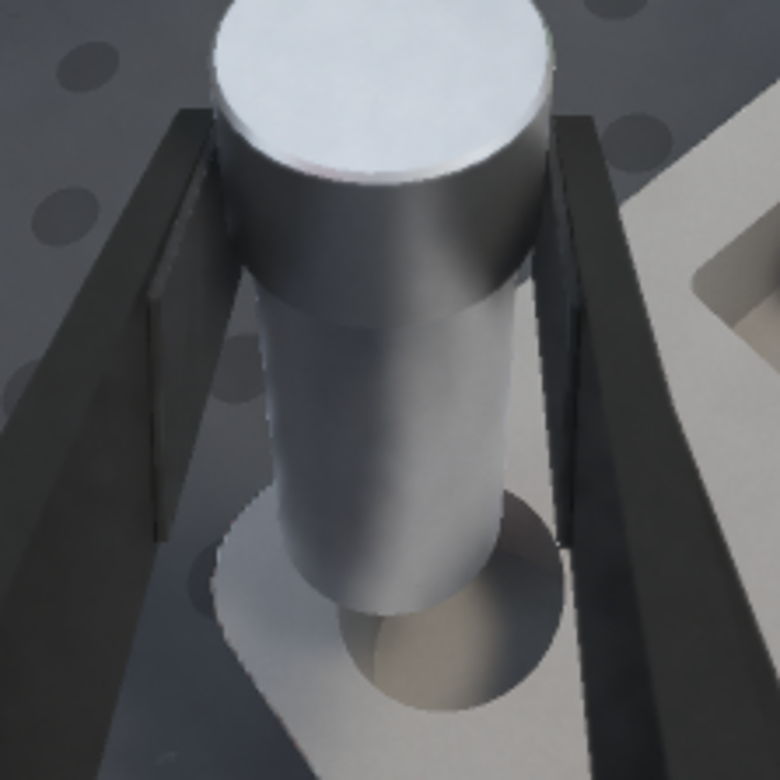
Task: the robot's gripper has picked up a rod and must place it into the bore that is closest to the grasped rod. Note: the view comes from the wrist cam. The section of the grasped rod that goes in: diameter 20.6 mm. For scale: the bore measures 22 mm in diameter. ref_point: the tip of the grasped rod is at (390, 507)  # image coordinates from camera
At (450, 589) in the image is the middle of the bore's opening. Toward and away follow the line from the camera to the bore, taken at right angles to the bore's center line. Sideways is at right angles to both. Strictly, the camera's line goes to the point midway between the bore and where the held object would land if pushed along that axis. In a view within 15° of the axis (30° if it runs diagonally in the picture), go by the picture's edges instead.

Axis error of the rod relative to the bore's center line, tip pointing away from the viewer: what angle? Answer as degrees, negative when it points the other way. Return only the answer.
-1

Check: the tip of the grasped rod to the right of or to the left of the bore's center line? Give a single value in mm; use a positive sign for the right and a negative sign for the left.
-1.9

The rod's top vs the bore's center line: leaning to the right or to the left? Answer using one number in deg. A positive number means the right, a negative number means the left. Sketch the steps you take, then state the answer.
Tip at (390, 507)
50 mm back along its center line: (383, 142)
If it were straight, that would be at (251, 209)
The difference has a component of 148.6 px to the right
At about 14.12 px/mm, that's 148.6 / 14.12 = 10.5 mm
Its top leans asin(10.5 / 50) = 12° that way, so its tip points to the left
So: 12

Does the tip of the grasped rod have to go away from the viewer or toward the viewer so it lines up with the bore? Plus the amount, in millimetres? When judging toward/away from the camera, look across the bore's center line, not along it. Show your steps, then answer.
Tip at (390, 507), bore at (450, 589)
Gap along the axis ≈ 10.1 mm
Pushed straight in, it lands at (410, 551)
Its miss has a component of 52.7 px away from the viewer
Scale that way ≈ 10.07 px/mm
Offset = 52.7 / 10.07 = 5.2 mm
So: toward, 5.2 mm
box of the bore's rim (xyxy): [337, 479, 564, 711]
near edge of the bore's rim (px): (499, 697)
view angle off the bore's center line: 23 degrees
